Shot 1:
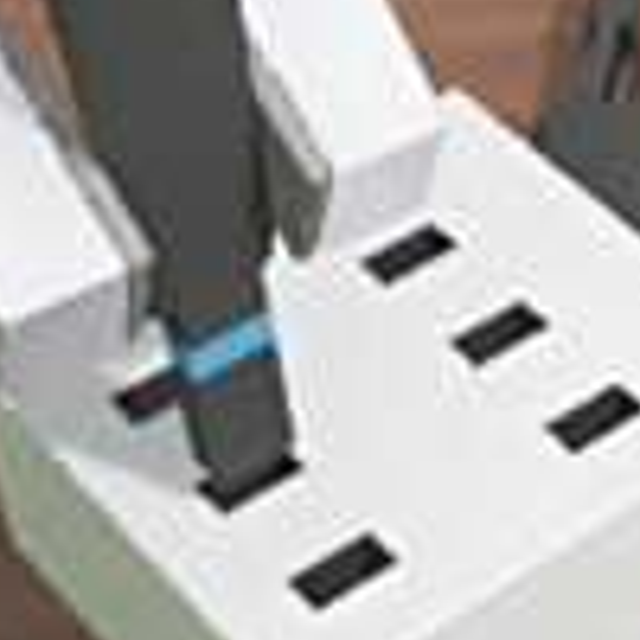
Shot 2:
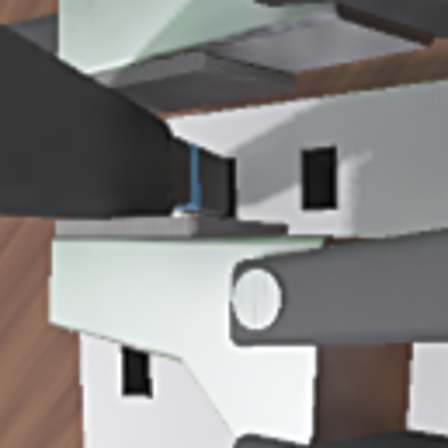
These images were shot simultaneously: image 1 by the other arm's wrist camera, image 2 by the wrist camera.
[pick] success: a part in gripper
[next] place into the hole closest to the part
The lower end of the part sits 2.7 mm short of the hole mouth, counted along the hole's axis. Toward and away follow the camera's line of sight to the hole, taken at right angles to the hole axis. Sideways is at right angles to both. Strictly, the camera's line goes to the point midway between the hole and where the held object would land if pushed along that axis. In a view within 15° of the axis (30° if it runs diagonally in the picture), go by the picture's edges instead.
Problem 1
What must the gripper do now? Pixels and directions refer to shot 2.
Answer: It's lined up and straight, so push it straight in.
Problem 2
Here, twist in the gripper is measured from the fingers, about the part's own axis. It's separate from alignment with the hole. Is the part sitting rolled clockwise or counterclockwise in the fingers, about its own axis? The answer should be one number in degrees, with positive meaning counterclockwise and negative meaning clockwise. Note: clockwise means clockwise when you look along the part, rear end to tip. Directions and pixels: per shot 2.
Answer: 5
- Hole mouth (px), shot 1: [250, 477]
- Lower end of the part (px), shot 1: [246, 453]
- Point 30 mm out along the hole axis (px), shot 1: [188, 187]
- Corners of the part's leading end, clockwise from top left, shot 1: [192, 462], [271, 417], [299, 444], [219, 490]
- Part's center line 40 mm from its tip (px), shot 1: [158, 50]
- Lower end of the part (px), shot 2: [213, 187]
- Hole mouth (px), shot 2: [219, 188]
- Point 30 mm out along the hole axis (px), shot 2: [134, 162]
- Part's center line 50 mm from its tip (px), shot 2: [22, 127]
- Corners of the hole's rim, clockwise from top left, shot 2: [203, 161], [235, 157], [237, 217], [204, 219]
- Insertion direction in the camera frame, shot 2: [0.47, -0.06, 0.88]
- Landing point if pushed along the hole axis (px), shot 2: [219, 189]
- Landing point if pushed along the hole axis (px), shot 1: [251, 477]
